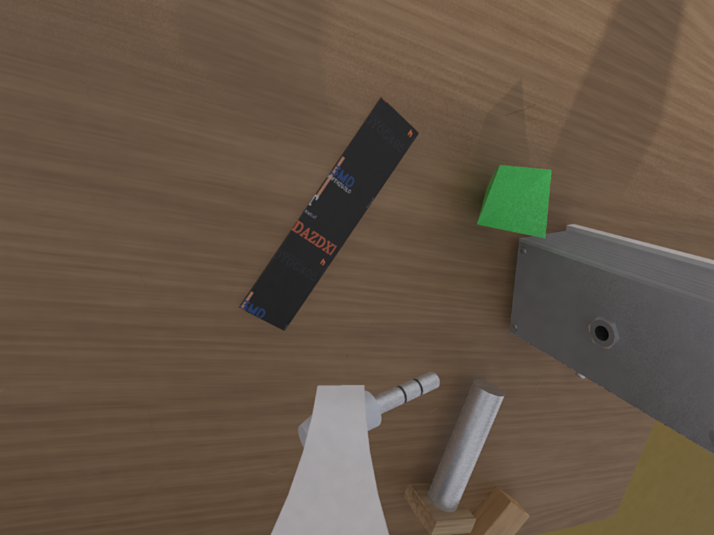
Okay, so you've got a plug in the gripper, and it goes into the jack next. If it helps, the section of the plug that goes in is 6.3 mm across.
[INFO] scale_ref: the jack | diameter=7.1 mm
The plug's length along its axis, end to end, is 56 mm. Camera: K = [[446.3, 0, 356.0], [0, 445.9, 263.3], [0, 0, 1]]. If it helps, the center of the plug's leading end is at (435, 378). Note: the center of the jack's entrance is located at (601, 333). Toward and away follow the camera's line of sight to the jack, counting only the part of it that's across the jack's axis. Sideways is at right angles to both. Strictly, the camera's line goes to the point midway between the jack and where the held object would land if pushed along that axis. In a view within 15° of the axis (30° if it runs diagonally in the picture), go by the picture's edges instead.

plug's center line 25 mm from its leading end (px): (382, 402)
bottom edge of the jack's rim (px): (605, 340)
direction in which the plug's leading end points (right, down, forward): [0.84, -0.21, 0.51]
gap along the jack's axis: 87.4 mm
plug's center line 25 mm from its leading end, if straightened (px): (376, 395)
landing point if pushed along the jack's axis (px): (599, 331)

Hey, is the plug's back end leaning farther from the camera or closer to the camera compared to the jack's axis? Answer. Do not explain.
closer

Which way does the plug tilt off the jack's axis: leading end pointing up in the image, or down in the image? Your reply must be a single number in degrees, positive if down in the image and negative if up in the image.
-7

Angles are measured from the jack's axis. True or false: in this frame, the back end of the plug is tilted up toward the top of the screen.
False

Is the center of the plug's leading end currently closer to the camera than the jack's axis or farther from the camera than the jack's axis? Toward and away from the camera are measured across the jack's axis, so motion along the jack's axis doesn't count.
farther

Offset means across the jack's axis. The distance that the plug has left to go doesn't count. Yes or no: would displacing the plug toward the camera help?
Yes
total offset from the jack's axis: 1.4 mm
